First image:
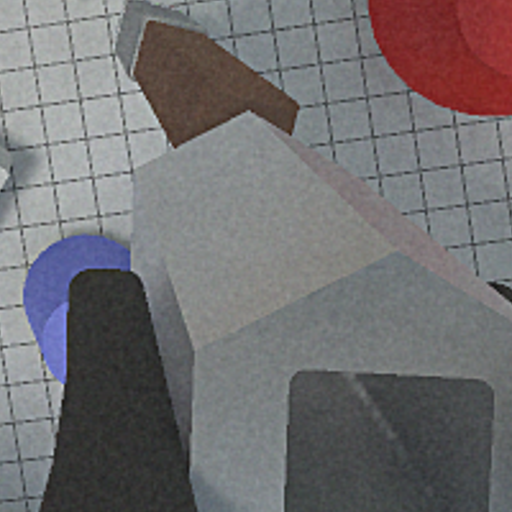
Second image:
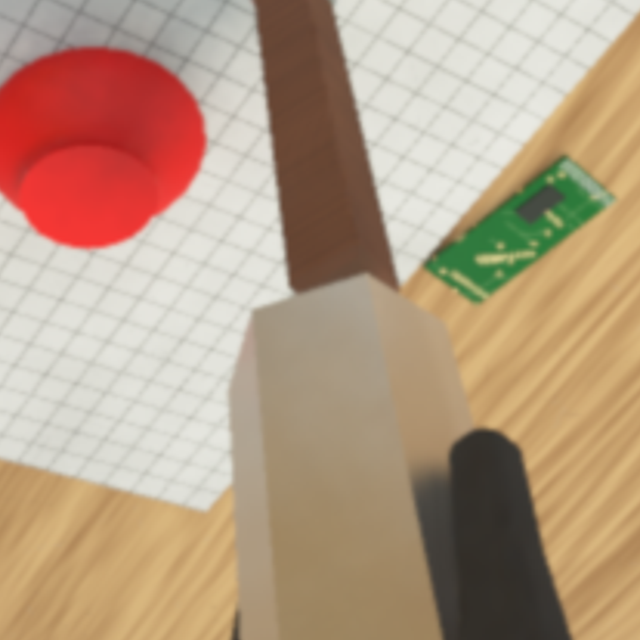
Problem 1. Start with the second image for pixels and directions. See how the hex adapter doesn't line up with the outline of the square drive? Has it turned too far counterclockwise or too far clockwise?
counterclockwise
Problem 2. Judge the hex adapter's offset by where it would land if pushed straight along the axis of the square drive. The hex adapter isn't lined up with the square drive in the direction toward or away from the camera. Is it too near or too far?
Too near
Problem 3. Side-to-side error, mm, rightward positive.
-3 mm
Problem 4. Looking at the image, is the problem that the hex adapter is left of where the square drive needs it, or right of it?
It's left of it.
